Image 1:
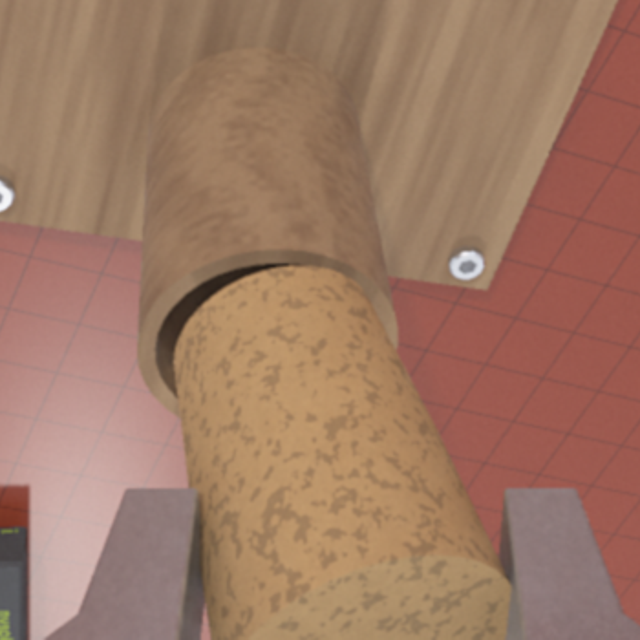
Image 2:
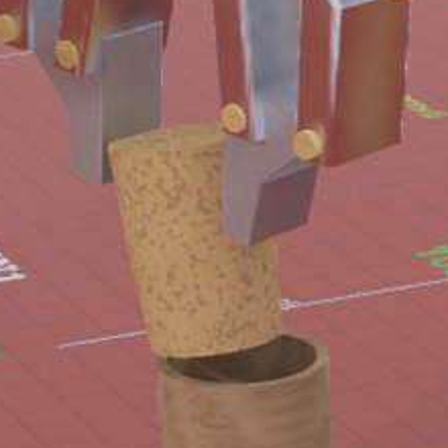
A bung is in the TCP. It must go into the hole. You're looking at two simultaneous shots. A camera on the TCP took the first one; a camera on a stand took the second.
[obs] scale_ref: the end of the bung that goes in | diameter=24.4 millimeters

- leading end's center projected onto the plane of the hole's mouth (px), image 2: (217, 364)
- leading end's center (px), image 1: (276, 343)
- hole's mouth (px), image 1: (269, 348)
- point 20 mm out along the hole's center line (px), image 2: (239, 244)
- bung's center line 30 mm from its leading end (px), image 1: (357, 606)
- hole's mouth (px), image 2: (242, 356)
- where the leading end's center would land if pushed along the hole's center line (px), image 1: (273, 312)
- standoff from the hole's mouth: 4.4 mm
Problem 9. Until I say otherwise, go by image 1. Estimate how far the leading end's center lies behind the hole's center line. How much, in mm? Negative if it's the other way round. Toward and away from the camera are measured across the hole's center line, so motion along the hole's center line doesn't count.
-5.3
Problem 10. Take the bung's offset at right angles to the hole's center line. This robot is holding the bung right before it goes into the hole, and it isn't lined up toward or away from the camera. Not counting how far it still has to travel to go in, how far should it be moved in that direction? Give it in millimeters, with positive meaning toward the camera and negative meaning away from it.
-5.3 mm
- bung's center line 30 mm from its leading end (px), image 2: (190, 164)
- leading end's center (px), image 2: (217, 340)
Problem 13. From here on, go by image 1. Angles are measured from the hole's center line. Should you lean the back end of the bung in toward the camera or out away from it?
toward
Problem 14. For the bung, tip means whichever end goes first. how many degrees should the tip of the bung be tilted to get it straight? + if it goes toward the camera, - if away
-2°
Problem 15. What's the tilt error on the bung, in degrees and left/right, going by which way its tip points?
10° left
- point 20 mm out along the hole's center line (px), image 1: (279, 506)
